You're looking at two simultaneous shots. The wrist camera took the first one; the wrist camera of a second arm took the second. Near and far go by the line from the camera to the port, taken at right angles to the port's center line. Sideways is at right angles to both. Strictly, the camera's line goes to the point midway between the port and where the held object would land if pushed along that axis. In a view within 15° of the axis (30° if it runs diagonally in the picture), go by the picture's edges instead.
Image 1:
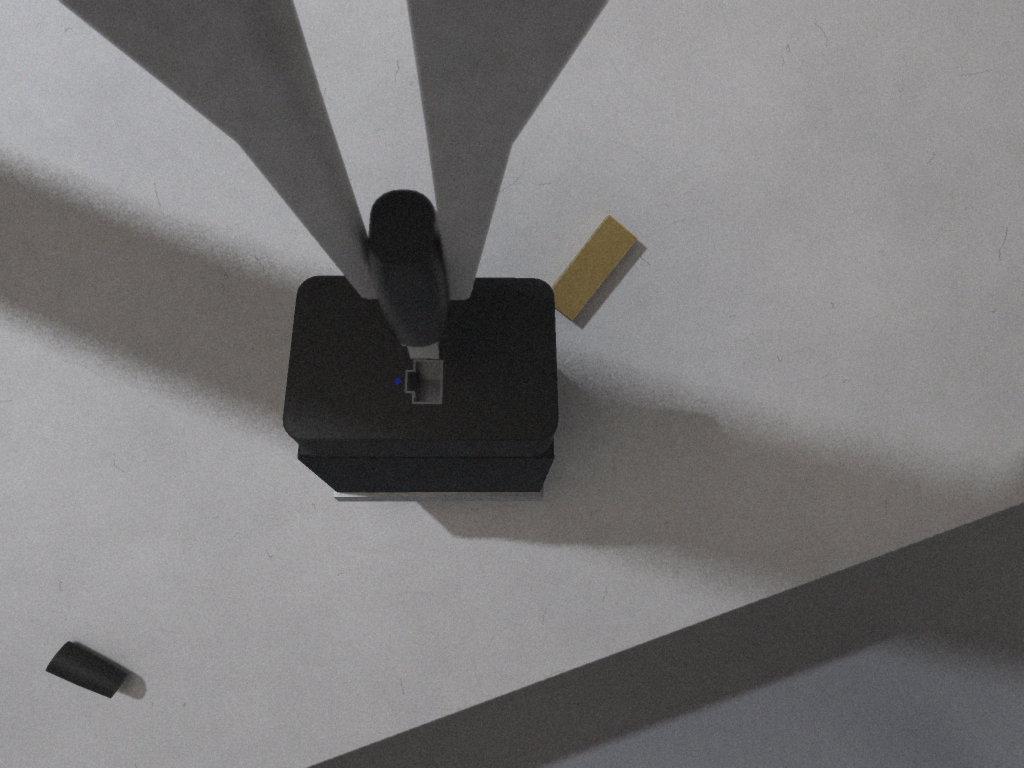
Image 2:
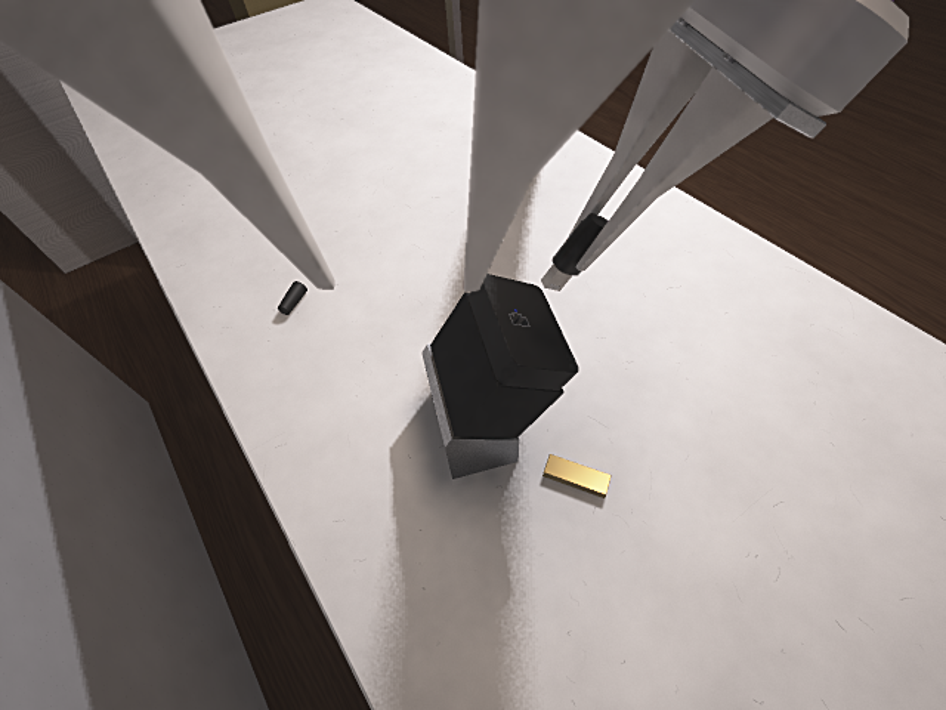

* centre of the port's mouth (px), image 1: x=427, y=381
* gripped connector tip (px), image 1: x=425, y=336
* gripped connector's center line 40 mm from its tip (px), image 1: x=406, y=249
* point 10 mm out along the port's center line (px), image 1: x=424, y=369
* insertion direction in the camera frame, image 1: [-0.04, 0.33, 0.94]
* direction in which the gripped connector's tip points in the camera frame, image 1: [-0.04, 0.33, 0.94]
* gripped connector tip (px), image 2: x=550, y=285
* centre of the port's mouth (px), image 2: x=519, y=320
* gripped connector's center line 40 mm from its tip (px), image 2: x=592, y=232
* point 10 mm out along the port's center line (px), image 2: x=528, y=309
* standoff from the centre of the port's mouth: 33.0 mm
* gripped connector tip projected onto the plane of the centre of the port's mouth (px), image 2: x=520, y=323
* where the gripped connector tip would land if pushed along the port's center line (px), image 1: x=435, y=382

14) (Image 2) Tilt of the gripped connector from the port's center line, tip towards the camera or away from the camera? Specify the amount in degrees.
0°
